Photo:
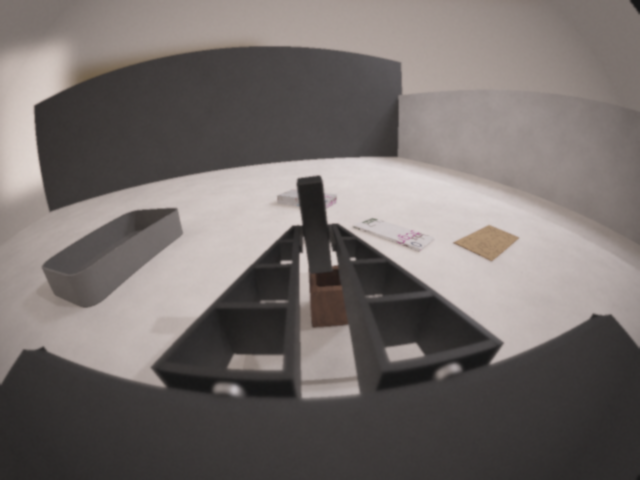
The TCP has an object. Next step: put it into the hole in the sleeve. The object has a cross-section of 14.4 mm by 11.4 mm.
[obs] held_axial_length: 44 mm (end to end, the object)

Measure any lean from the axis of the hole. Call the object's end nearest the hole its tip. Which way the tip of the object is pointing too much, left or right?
It points too much to the right.
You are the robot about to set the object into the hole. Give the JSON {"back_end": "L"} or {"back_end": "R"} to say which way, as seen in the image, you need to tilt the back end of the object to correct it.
{"back_end": "R"}
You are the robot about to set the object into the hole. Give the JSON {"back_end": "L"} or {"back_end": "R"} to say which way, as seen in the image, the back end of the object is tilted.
{"back_end": "L"}
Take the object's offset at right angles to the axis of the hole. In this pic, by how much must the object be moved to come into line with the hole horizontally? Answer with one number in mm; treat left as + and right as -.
-4.2 mm
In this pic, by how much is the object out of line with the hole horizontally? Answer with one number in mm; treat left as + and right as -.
+4.2 mm
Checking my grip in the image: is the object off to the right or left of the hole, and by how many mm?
Left, 4.2 mm
